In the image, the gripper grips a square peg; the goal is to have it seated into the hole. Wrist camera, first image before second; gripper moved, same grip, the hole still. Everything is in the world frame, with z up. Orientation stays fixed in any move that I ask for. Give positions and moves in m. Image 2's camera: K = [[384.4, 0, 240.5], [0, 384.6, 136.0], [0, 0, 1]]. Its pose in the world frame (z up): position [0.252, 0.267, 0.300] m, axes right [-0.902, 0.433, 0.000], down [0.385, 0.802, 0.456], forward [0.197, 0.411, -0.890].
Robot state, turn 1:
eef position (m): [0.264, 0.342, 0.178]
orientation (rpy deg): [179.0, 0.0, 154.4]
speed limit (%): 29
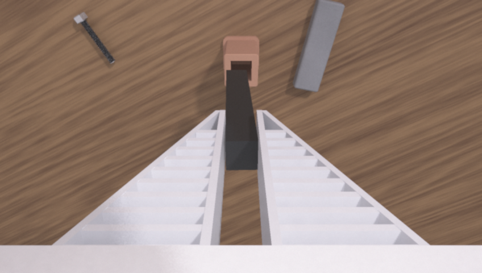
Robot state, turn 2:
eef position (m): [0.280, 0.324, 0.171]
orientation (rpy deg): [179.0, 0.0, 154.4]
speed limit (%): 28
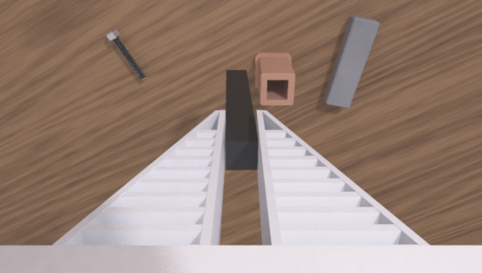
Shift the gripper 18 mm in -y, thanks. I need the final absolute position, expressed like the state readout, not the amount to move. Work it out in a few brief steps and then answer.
Now at [0.280, 0.324, 0.171]
Move by [0.000, -0.018, 0.000]
x: 0.280 + 0.000 = 0.280
y: 0.324 - 0.018 = 0.306
z: 0.171 + 0.000 = 0.171
Answer: [0.280, 0.306, 0.171]
